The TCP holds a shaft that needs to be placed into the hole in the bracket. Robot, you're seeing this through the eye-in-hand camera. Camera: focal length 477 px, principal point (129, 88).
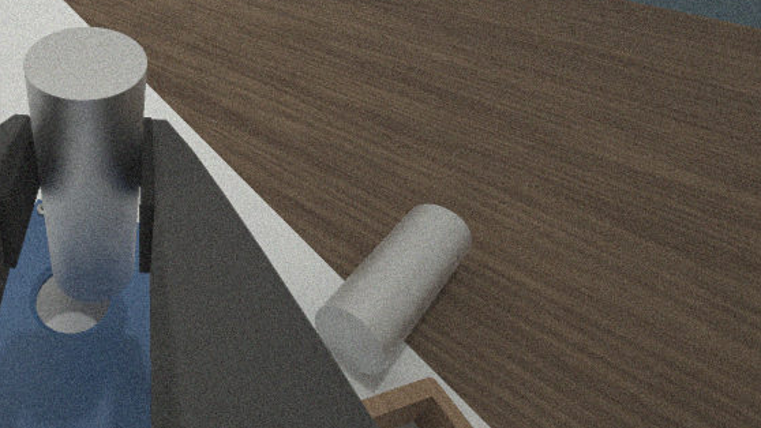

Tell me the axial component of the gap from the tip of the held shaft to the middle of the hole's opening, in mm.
21.7 mm
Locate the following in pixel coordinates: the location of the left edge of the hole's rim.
(35, 297)
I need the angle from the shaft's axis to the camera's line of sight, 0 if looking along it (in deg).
31°
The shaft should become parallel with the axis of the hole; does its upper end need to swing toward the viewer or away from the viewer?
away
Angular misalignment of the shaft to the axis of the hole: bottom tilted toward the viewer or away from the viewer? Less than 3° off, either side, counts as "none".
away
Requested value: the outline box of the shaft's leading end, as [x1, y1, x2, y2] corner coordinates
[52, 227, 134, 302]
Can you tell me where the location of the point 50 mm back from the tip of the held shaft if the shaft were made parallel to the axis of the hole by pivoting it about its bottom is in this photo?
(90, 125)
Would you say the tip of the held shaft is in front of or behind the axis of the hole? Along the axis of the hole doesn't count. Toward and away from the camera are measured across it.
in front
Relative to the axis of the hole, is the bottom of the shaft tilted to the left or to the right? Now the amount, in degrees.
right, 1°
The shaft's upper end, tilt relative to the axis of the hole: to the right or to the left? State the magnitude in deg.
left, 1°
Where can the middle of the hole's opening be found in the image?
(73, 294)
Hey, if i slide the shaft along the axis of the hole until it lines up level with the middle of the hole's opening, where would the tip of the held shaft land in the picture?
(94, 306)
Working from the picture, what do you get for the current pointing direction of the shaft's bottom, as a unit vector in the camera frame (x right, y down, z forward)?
[-0.03, 0.77, 0.63]
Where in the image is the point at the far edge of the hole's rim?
(72, 262)
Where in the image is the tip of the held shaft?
(93, 262)
